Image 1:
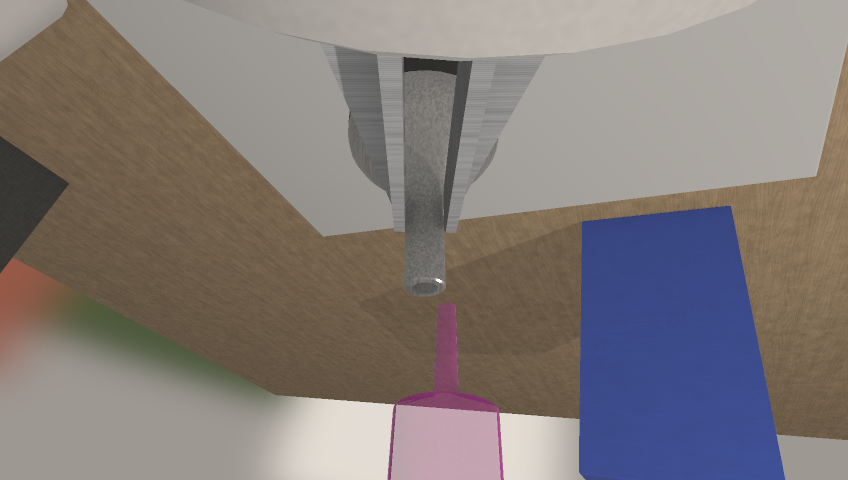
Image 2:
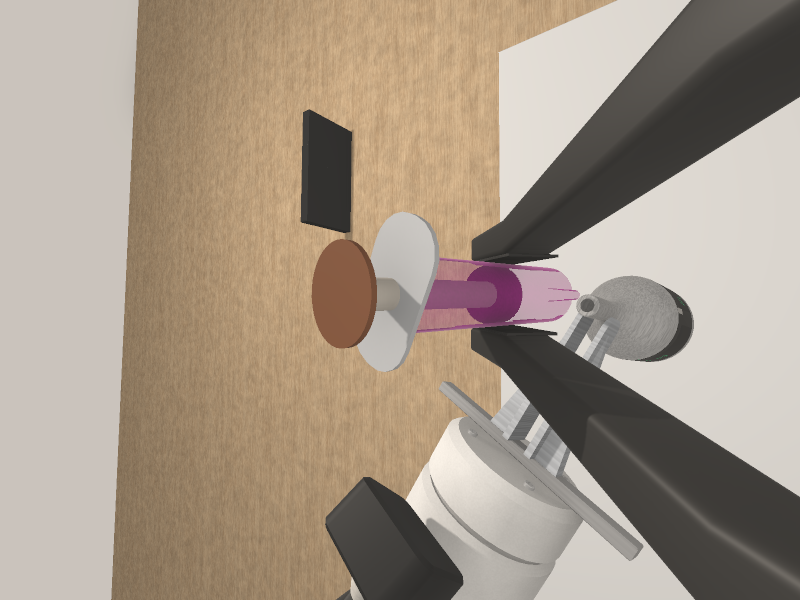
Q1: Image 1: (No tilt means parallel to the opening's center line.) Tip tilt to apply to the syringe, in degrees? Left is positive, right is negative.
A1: +2°
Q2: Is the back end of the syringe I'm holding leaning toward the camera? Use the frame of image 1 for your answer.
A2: Yes.
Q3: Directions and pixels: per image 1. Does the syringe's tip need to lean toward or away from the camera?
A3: It needs to lean toward the camera.
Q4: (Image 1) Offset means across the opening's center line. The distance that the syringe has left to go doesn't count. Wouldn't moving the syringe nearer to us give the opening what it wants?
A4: Yes
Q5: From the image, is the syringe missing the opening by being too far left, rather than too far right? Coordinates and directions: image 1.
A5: No
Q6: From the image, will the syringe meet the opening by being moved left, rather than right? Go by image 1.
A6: Yes
